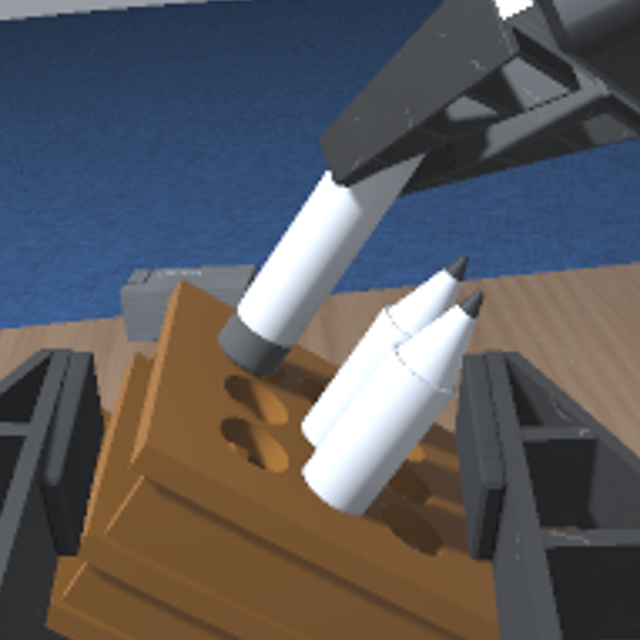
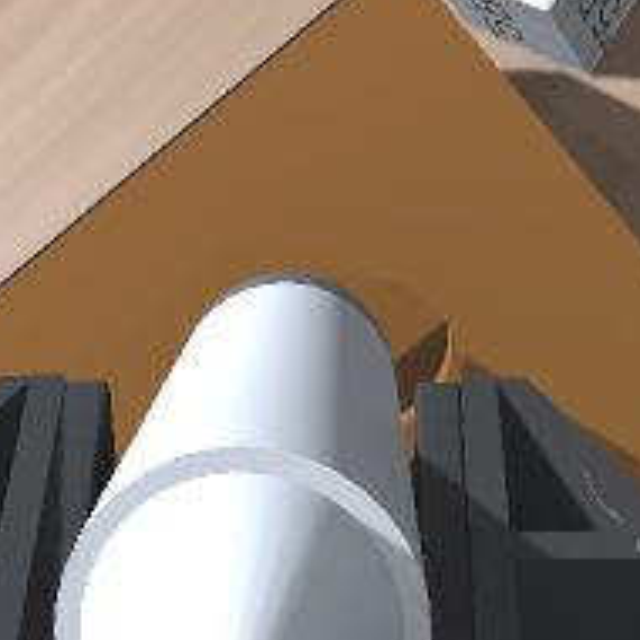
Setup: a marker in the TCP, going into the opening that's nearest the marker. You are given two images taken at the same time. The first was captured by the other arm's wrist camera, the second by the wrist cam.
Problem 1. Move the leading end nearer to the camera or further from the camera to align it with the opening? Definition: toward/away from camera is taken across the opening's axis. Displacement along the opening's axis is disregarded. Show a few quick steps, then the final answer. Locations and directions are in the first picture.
Leading end at [244, 357], opening at [258, 361]
Gap along the axis ≈ 0.7 mm
Pushed straight in, it lands at [243, 359]
Its miss has a component of 6.8 px nearer to the camera
Scale that way ≈ 1.69 px/mm
Offset = 6.8 / 1.69 = 4.0 mm
=> further
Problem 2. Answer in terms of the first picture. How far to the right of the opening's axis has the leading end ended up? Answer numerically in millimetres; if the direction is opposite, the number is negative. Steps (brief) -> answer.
Leading end at [244, 357], opening at [258, 361]
Gap along the axis ≈ 0.7 mm
Pushed straight in, it lands at [243, 359]
Its miss has a component of 13.1 px to the left
Scale that way ≈ 4.51 px/mm
Offset = 13.1 / 4.51 = 2.9 mm
=> -2.9
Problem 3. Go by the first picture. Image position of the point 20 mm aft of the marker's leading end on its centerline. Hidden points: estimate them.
[293, 285]
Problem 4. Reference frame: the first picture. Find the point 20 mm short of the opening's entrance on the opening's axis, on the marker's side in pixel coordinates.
[306, 290]
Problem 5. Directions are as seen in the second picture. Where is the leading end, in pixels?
[289, 373]
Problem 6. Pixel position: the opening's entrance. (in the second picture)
[357, 383]
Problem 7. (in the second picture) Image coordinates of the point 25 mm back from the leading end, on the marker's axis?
[278, 432]
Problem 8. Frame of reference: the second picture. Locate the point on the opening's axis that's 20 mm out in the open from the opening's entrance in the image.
[359, 430]
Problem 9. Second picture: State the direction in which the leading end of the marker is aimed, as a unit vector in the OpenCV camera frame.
[0.04, -0.11, 0.99]
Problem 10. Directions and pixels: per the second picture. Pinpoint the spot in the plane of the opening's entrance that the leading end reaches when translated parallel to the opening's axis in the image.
[289, 372]
